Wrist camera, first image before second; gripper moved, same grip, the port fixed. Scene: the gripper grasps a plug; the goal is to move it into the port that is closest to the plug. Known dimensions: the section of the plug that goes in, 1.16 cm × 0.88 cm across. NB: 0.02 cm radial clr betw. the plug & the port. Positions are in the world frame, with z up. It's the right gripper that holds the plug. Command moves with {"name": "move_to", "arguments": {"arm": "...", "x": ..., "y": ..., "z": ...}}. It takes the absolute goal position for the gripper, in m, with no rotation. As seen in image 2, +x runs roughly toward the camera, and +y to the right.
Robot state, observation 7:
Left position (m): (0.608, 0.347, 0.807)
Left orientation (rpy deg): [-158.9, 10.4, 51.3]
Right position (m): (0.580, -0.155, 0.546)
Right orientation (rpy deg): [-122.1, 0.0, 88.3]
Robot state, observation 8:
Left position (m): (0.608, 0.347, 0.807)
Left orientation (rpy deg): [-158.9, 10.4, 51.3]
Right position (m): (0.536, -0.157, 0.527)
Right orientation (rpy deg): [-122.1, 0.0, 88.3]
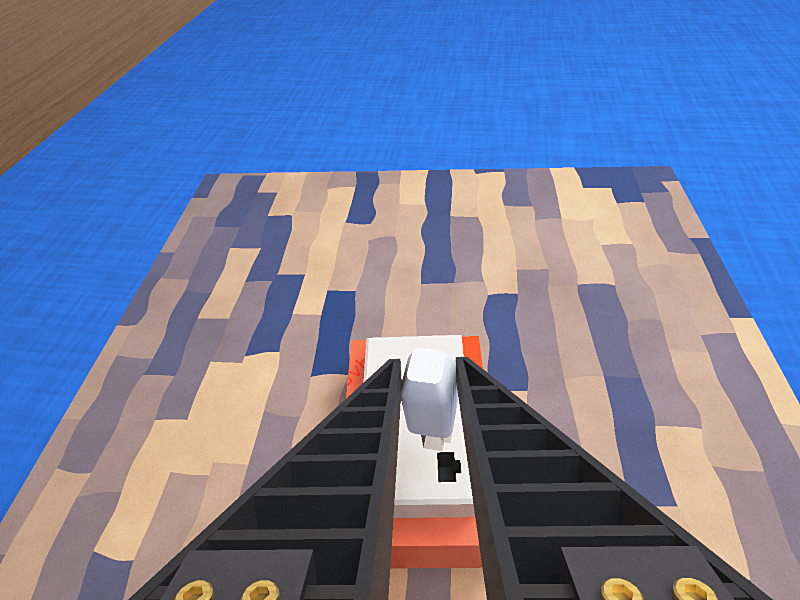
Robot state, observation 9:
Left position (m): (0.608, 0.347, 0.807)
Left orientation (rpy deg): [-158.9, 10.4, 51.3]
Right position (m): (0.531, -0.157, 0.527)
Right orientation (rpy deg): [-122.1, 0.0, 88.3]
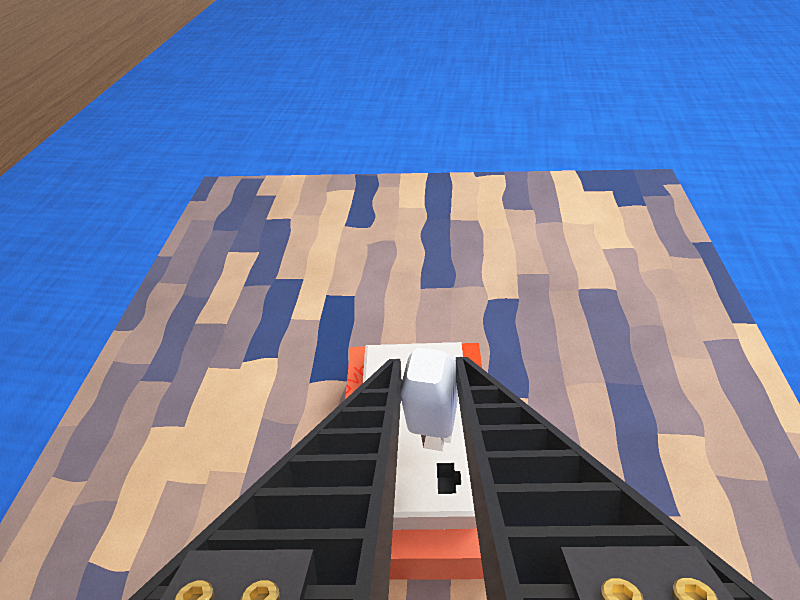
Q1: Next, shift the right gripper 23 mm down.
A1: {"name": "move_to", "arguments": {"arm": "right", "x": 0.531, "y": -0.157, "z": 0.504}}
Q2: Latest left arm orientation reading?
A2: [-158.9, 10.4, 51.3]
